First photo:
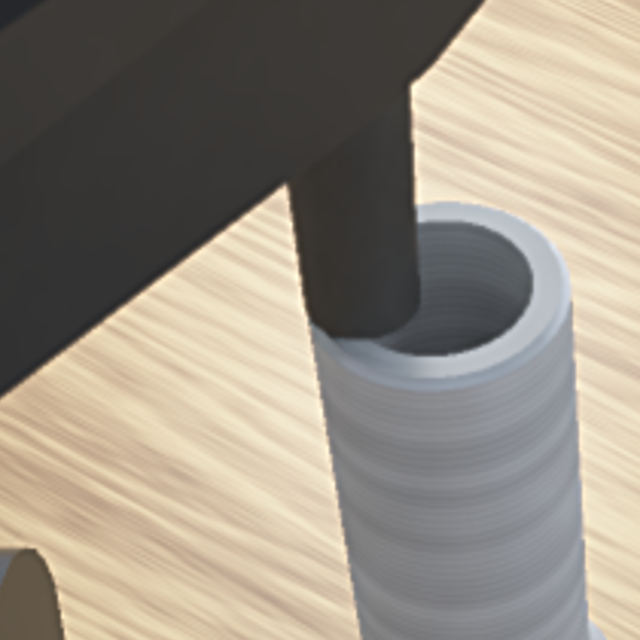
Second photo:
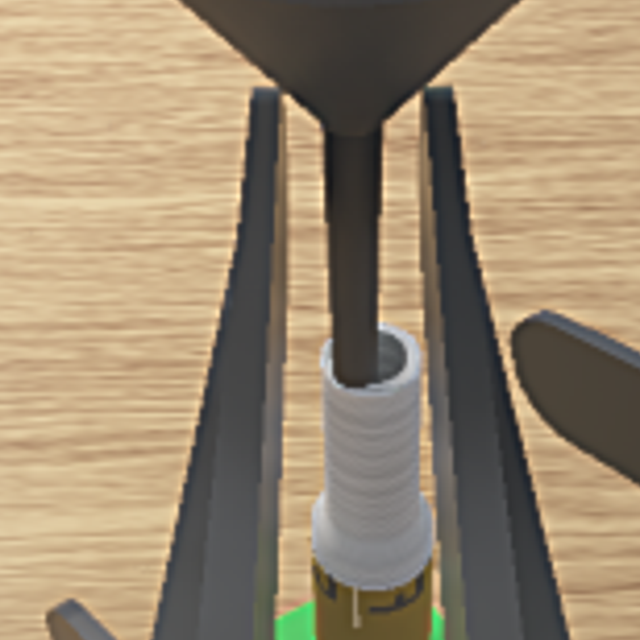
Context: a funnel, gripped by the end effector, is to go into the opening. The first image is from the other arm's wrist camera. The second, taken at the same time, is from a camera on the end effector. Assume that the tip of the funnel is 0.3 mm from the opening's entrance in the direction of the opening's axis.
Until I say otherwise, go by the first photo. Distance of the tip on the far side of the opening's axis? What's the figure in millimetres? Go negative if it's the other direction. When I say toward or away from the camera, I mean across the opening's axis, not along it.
0
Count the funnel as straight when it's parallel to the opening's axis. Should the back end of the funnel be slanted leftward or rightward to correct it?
It should be slanted leftward.
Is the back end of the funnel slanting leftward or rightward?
It slants rightward.
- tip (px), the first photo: [362, 299]
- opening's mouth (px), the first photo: [437, 286]
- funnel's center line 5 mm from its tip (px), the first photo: [354, 213]
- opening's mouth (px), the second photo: [371, 356]
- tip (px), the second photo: [354, 372]
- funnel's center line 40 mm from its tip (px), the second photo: [352, 93]
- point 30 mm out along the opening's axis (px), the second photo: [370, 162]
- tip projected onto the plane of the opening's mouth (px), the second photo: [354, 374]
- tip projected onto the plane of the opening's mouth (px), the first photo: [362, 303]
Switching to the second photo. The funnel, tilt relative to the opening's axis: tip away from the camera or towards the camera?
towards
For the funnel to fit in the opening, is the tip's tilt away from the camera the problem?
No
